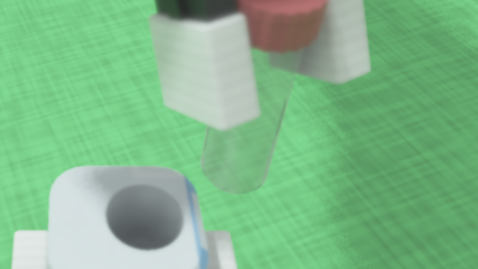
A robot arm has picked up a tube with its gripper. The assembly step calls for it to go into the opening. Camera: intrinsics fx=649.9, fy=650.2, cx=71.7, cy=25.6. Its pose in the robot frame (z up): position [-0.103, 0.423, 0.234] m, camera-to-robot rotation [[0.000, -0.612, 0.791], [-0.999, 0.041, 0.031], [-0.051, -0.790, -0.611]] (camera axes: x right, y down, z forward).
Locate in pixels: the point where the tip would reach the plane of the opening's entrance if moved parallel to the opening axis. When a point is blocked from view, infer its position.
(224, 205)
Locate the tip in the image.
(233, 169)
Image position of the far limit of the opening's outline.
(151, 185)
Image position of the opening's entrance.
(144, 216)
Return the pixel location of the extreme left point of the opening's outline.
(106, 207)
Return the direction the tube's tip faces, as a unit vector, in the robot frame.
[0.00, 0.05, -1.00]
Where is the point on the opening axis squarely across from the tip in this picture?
(148, 180)
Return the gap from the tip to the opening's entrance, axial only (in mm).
10 mm
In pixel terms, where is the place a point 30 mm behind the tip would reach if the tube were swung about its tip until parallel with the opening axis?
(263, 38)
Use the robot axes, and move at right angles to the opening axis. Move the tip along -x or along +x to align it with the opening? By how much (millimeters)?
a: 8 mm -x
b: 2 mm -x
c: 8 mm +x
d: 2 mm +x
b
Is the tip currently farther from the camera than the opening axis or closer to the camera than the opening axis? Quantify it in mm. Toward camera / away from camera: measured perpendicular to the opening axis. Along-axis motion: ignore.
Farther, 6 mm
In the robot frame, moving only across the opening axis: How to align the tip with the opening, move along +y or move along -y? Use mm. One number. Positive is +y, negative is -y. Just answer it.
15
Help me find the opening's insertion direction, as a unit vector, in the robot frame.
[0.00, 0.05, -1.00]
